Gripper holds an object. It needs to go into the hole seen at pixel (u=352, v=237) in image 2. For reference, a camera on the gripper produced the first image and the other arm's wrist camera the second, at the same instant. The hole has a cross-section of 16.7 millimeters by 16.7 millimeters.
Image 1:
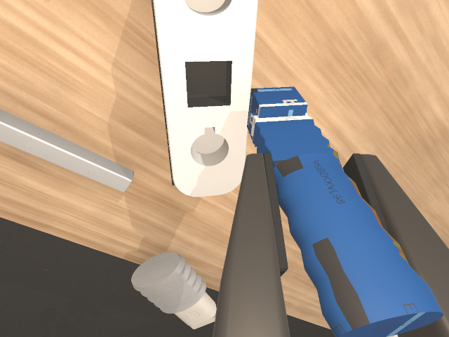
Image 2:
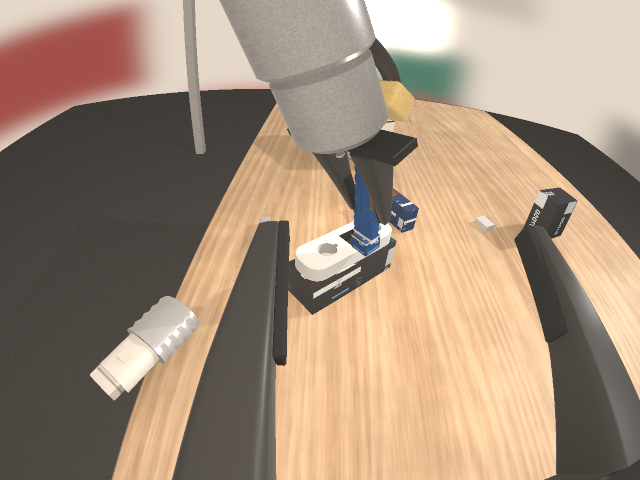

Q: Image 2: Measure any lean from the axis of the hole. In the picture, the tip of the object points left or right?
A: right
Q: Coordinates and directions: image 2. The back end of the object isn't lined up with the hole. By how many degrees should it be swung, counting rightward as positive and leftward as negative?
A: +6°
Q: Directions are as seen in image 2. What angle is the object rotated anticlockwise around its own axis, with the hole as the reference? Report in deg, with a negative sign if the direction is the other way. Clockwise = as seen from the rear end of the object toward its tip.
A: 1
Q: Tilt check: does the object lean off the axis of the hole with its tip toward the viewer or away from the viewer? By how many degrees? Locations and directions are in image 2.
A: 5° away
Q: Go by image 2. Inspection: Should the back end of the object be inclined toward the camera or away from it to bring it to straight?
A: The back end should be inclined 5° away from the camera.
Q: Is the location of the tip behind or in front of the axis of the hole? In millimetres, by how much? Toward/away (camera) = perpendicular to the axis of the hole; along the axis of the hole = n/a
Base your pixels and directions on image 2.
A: 19 mm in front
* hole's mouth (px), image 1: (209, 84)
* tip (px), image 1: (269, 106)
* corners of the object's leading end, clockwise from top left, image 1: (251, 88), (292, 86), (284, 122), (247, 124)
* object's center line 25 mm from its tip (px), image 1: (291, 147)
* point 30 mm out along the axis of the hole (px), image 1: (223, 118)
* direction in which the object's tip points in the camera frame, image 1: [-0.16, -0.67, 0.72]
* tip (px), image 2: (365, 247)
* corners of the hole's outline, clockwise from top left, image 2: (338, 235), (352, 229), (365, 238), (351, 245)
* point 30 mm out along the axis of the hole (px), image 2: (356, 207)
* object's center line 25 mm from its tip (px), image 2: (366, 223)
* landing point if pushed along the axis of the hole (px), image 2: (364, 253)
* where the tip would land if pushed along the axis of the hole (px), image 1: (263, 100)
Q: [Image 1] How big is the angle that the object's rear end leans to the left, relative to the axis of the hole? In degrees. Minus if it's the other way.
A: 1
